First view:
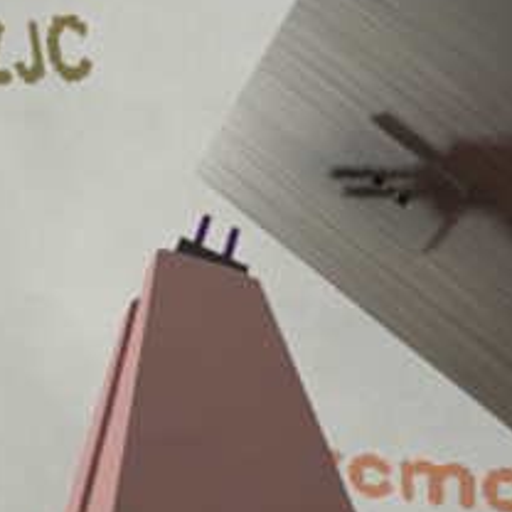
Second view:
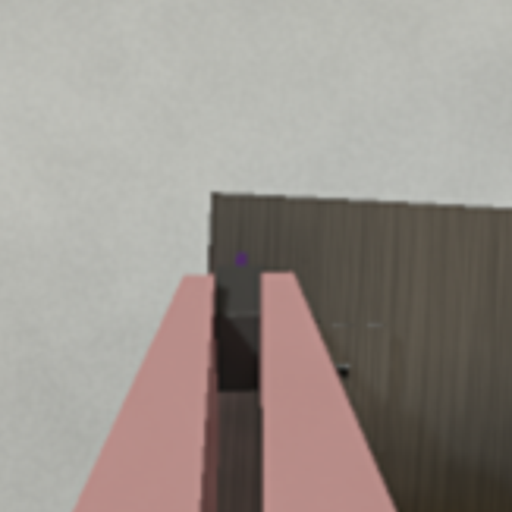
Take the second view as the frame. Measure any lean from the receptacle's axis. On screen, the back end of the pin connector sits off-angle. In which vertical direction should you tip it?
Up
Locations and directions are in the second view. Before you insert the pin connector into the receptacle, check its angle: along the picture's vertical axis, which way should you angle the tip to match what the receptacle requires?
Down
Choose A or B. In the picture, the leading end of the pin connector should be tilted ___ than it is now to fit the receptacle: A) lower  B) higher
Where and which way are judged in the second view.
A
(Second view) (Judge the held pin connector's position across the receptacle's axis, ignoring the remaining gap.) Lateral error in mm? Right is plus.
-11 mm
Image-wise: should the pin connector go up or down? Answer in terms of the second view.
Down
